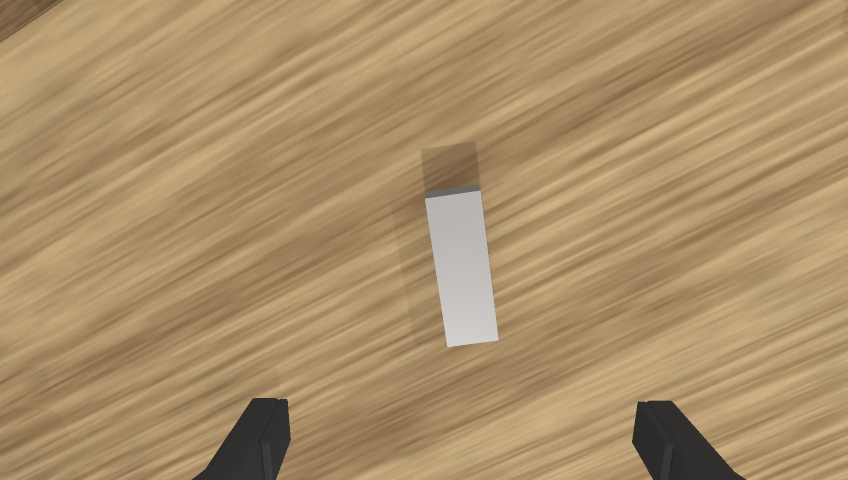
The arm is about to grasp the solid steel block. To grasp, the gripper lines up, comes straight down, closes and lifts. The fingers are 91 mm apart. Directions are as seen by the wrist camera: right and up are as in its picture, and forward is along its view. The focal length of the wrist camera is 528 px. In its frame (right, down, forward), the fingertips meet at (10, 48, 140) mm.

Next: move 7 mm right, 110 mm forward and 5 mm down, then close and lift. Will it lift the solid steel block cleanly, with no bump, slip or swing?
No

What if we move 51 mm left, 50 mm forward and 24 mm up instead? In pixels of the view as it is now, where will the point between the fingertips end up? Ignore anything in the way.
(310, 306)

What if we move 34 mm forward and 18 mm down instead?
(454, 439)

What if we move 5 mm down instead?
(461, 439)
